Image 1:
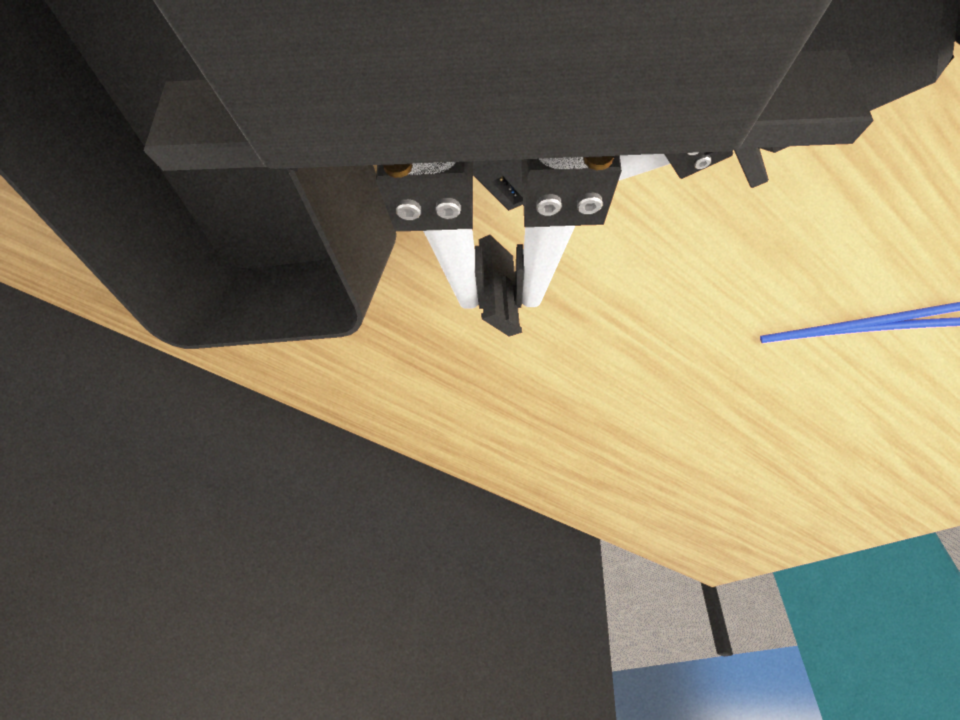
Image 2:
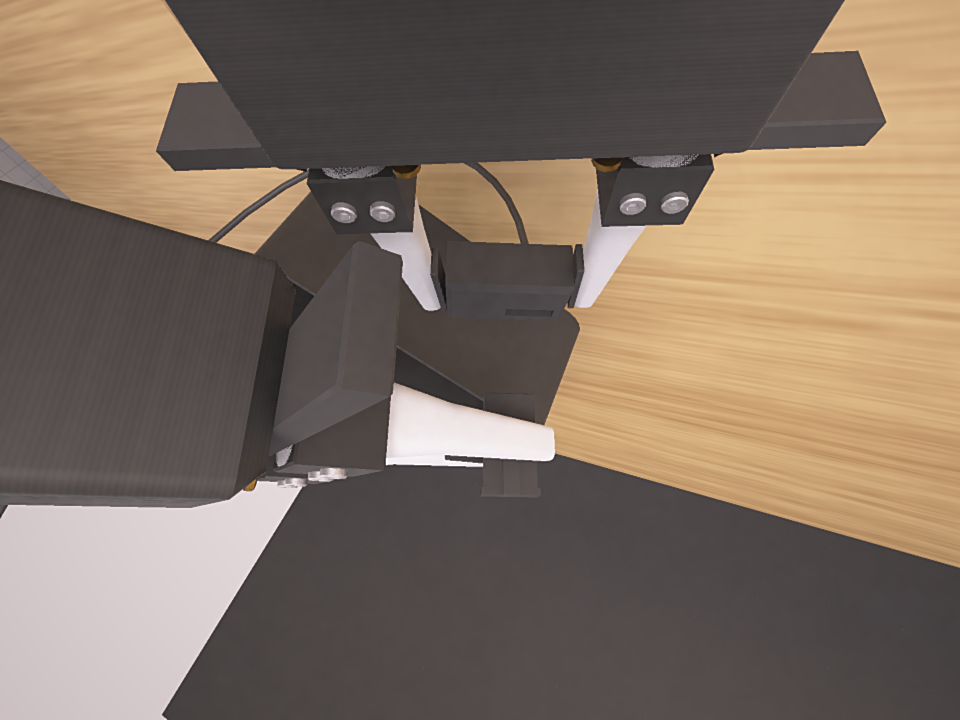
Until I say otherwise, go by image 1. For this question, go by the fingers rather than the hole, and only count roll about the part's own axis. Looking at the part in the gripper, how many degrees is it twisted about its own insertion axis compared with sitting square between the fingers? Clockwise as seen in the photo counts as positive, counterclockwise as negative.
-31°

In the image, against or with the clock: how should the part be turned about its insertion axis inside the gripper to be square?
with the clock

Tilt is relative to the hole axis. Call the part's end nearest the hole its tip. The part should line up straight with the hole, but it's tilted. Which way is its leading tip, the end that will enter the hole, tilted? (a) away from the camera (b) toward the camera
a

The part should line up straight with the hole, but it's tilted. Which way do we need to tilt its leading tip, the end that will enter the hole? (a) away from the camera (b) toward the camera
b

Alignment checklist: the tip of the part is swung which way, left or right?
left

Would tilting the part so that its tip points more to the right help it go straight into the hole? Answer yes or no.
yes

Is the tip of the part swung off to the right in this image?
No.

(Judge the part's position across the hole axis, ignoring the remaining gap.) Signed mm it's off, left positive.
4.8 mm

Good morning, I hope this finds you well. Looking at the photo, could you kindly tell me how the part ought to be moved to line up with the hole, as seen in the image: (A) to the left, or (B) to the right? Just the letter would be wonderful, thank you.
B

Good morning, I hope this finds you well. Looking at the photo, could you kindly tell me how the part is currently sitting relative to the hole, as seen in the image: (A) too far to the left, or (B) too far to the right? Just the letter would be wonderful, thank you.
A

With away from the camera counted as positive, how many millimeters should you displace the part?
5.1 mm

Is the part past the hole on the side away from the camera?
No
